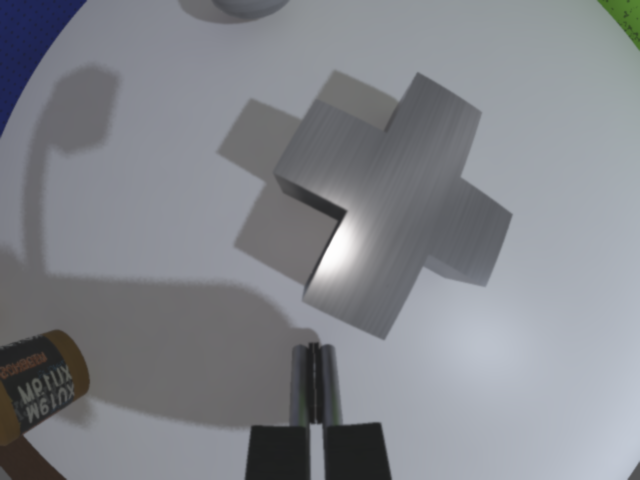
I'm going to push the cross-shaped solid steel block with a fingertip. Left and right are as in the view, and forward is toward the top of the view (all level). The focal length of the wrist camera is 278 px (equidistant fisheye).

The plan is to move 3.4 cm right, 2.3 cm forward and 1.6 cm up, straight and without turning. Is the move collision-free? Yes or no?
No

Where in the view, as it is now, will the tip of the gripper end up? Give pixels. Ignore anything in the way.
(409, 305)
